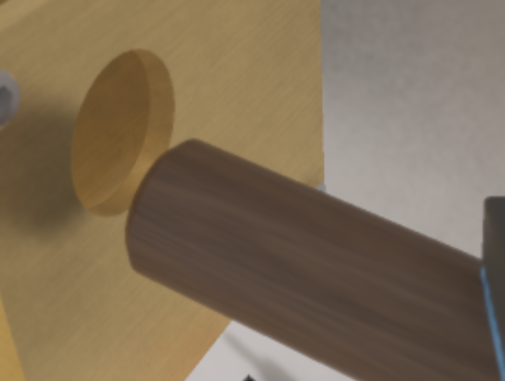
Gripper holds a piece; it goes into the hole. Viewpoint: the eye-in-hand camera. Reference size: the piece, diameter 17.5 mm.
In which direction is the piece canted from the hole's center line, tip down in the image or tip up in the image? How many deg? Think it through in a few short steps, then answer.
Tip at [158, 201]
30 mm back along its center line: [388, 306]
If it were straight, that would be at [391, 277]
The difference has a component of 30.4 px down in the image
At about 9.34 px/mm, that's 30.4 / 9.34 = 3.3 mm
Its rear end leans asin(3.3 / 30) = 6° that way, so its tip points up in the image
=> up, 6 degrees

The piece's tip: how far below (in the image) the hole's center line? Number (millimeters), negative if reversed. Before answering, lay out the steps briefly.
Tip at [158, 201], hole at [126, 134]
Gap along the axis ≈ 7.2 mm
Pushed straight in, it lands at [110, 185]
Its miss has a component of 54.1 px down in the image
Scale that way ≈ 8.13 px/mm
Offset = 54.1 / 8.13 = 6.7 mm
=> 6.7

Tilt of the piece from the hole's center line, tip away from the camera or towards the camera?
towards

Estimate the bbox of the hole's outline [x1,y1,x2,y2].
[70, 49, 174, 217]

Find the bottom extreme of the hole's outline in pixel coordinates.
[100, 216]

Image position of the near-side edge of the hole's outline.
[77, 116]

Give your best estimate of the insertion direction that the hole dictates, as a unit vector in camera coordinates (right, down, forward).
[-0.86, -0.25, 0.45]

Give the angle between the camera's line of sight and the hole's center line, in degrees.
57 degrees

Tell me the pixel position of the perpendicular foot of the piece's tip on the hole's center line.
[174, 148]
